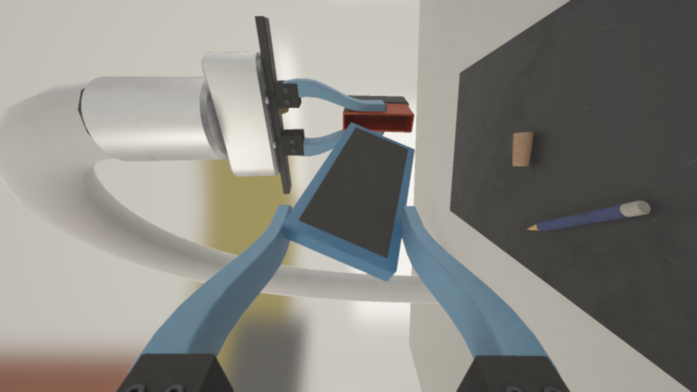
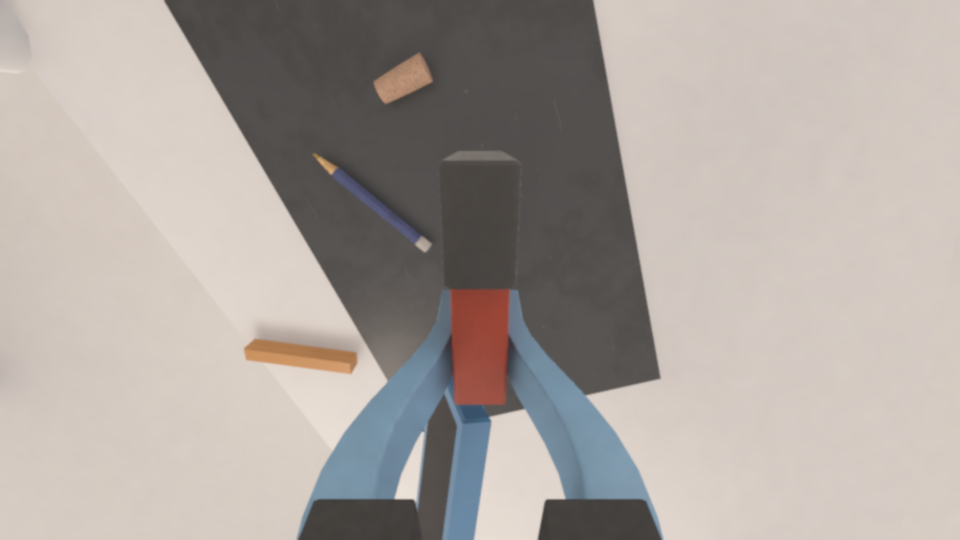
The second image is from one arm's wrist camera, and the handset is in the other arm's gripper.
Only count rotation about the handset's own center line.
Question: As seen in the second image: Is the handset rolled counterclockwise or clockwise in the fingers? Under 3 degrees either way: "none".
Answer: Counterclockwise
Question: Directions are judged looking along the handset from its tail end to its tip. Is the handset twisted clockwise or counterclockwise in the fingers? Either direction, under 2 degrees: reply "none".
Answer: Clockwise
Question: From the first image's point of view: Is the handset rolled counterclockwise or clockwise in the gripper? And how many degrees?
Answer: 16 degrees clockwise
